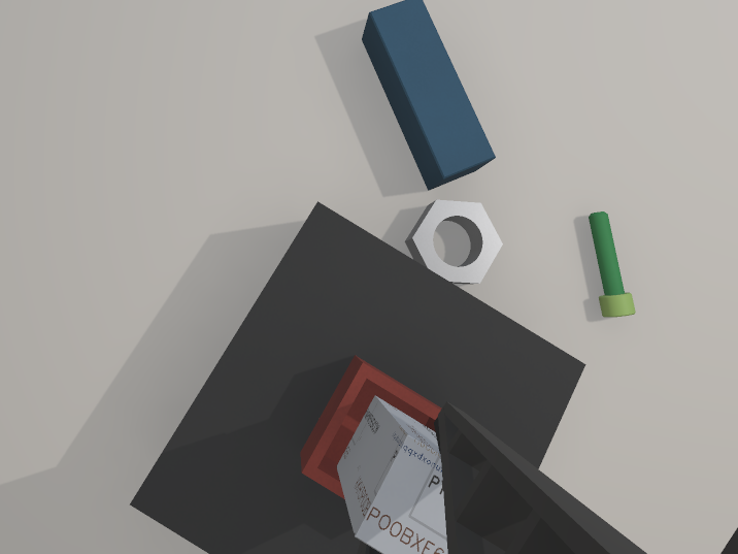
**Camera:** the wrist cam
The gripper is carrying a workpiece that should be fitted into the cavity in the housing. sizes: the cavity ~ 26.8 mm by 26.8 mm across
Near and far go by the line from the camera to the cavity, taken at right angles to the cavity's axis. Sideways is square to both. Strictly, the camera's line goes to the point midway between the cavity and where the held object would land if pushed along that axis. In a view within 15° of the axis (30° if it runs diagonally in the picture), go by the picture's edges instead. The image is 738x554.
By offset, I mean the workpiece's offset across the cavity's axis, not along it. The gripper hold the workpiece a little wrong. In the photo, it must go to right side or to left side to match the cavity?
Left side
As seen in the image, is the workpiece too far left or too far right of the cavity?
Too far right
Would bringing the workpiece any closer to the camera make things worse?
No
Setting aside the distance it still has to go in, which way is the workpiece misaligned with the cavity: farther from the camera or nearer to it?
Farther
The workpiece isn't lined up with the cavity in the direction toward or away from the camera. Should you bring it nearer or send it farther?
Nearer
